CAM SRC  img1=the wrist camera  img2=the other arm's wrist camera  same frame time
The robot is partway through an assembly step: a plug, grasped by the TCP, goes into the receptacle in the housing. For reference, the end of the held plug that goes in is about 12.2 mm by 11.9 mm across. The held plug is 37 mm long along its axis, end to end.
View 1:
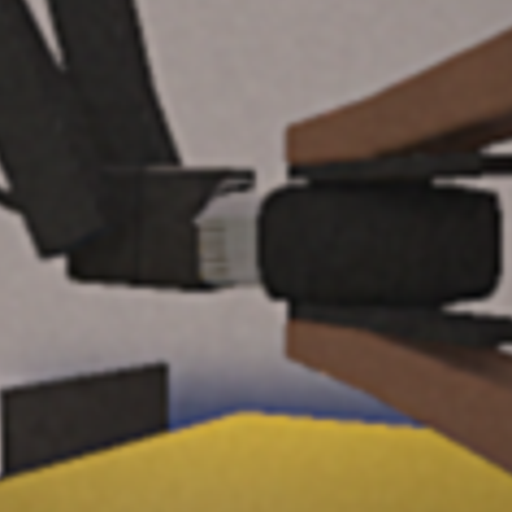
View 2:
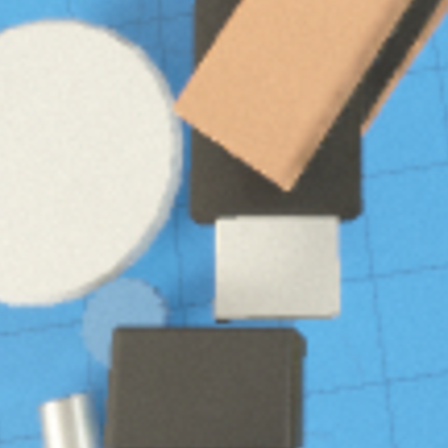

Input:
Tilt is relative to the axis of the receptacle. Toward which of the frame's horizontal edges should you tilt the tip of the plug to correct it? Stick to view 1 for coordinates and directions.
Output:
Toward the top edge
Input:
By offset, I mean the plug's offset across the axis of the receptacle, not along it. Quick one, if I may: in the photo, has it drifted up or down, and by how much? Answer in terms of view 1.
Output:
Down, 1.8 mm
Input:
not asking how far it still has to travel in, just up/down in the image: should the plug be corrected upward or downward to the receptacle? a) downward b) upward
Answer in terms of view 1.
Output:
b
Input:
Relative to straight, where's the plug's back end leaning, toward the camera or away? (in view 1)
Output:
It's leaning away from the camera.
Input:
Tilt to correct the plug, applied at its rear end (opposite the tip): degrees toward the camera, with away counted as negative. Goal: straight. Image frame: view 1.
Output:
2°
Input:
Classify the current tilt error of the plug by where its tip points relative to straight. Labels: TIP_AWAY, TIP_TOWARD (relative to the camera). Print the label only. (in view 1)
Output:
TIP_TOWARD
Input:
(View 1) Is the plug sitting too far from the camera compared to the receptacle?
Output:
No
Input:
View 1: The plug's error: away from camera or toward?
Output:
Toward the camera.
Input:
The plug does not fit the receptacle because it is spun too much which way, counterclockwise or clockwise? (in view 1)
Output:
counterclockwise
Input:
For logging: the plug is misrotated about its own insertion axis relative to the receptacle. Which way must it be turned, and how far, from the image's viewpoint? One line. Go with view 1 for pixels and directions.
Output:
clockwise 7 degrees
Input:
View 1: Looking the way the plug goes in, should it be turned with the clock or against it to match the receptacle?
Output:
With it
